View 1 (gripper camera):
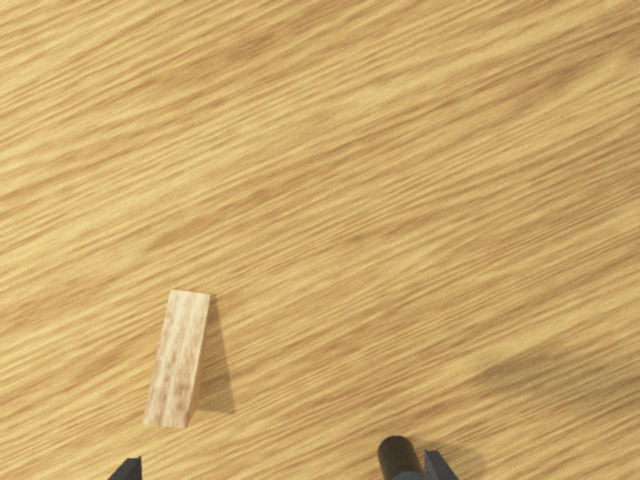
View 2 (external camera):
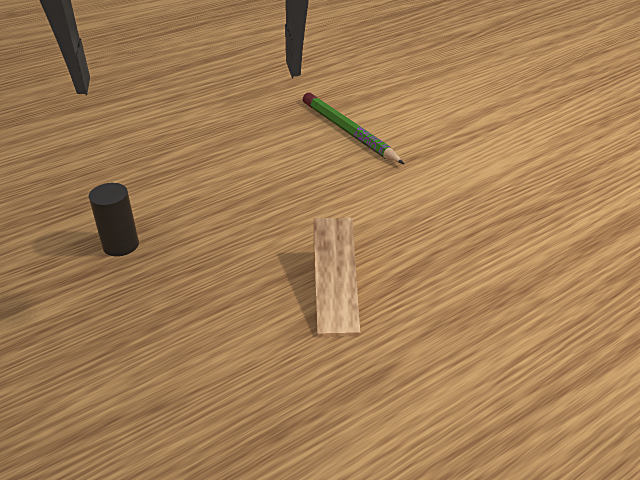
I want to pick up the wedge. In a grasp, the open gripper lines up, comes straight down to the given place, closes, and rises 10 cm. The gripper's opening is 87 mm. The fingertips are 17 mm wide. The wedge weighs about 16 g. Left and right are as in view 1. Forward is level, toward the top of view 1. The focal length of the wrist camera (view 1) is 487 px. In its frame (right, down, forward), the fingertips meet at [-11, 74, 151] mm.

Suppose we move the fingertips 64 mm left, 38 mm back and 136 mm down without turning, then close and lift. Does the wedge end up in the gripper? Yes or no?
Yes

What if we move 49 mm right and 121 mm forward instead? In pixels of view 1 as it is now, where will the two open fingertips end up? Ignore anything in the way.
[301, 83] and [596, 79]

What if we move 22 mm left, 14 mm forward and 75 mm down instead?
[150, 362] and [339, 358]

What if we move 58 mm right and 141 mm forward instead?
[330, 13] and [627, 10]
